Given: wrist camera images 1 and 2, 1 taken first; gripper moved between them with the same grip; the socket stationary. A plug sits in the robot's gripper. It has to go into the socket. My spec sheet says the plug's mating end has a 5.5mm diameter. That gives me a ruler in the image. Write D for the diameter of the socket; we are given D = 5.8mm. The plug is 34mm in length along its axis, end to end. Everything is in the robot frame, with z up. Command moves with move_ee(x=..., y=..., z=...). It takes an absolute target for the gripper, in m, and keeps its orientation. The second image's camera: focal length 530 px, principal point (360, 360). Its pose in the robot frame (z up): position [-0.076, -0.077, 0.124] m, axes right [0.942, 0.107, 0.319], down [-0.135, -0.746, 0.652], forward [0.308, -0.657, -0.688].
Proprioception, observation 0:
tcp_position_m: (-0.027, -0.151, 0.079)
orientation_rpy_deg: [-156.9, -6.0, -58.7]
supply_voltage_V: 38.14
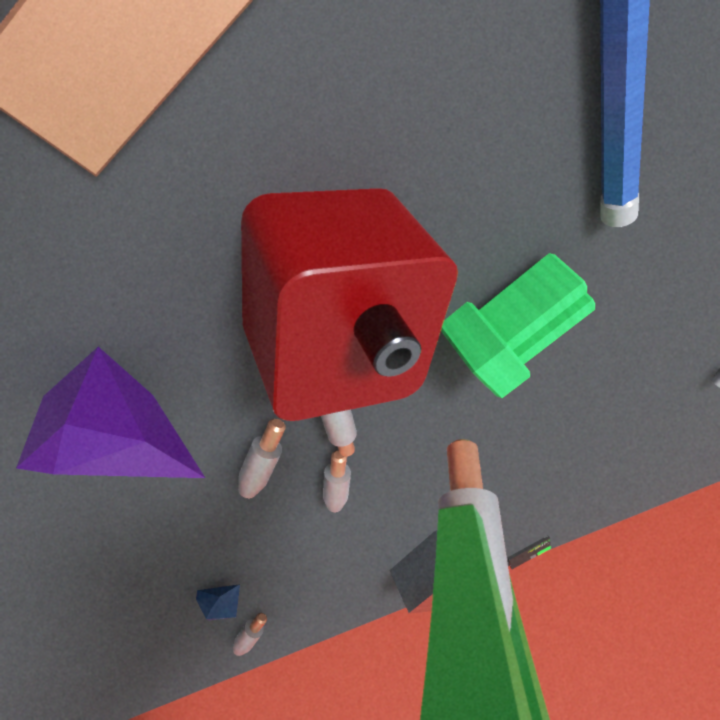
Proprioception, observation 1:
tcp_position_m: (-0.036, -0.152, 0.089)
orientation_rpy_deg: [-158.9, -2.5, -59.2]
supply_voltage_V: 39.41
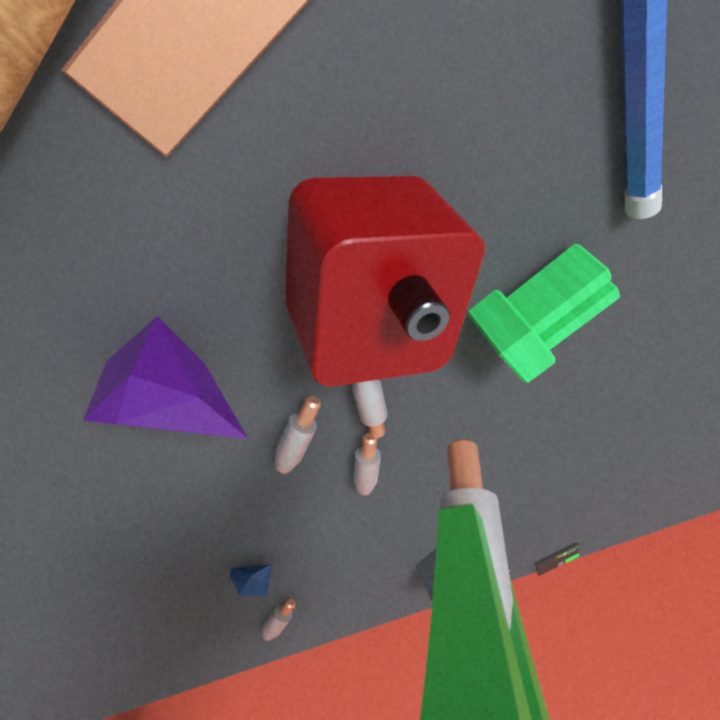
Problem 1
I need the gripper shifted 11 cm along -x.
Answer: move_ee(x=-0.146, y=-0.152, z=0.089)

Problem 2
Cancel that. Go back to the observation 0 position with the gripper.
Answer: move_ee(x=-0.027, y=-0.151, z=0.079)
